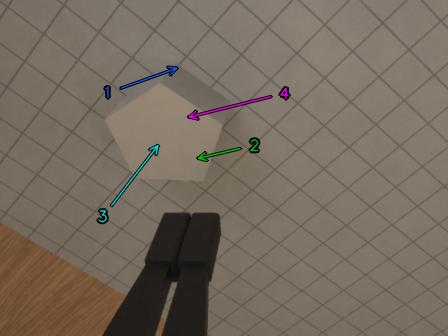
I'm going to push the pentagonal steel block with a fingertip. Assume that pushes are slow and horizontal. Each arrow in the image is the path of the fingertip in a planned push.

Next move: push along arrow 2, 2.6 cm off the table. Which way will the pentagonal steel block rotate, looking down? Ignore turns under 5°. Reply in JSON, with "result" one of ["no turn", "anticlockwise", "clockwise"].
{"result": "clockwise"}
